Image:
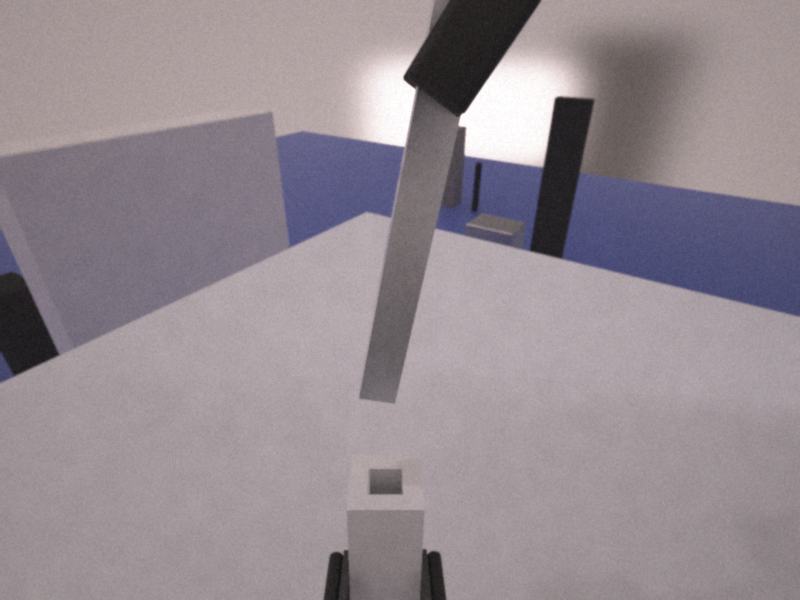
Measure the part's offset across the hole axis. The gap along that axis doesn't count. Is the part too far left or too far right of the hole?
left
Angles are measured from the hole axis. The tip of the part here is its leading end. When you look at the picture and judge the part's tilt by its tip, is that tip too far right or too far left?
The tip is too far left.
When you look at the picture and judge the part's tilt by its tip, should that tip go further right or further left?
The tip should go further right.
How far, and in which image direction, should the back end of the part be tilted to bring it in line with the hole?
10.0° to the left
